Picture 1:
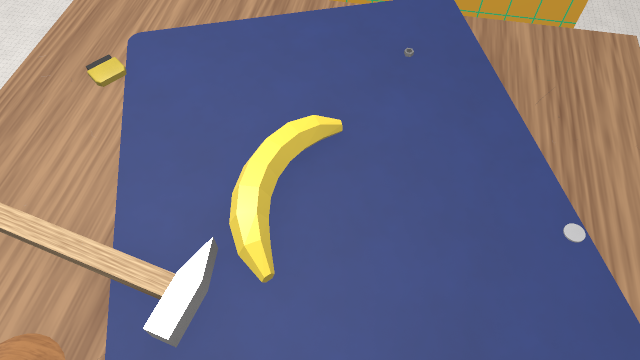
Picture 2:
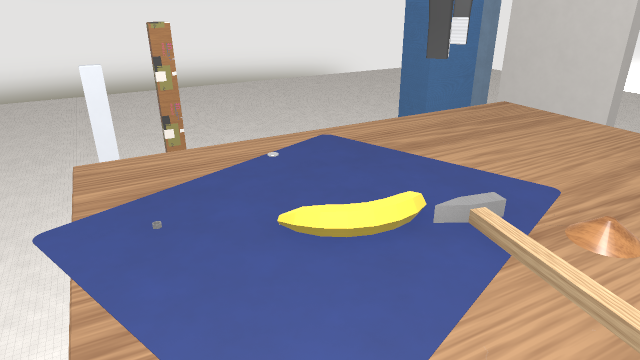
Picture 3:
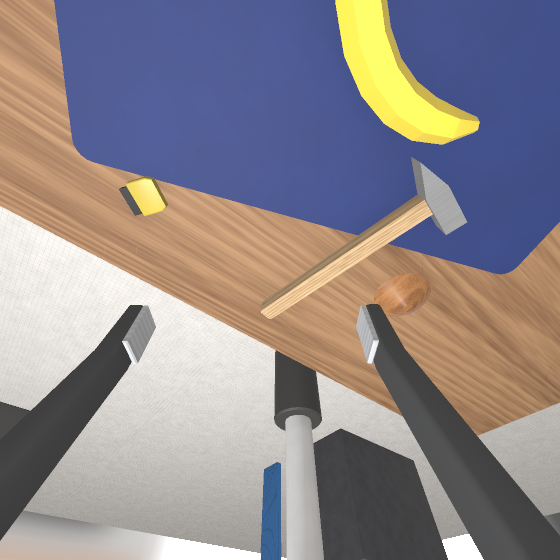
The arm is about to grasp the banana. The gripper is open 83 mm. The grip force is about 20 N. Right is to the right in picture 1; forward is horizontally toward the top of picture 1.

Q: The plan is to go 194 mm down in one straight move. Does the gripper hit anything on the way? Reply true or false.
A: false
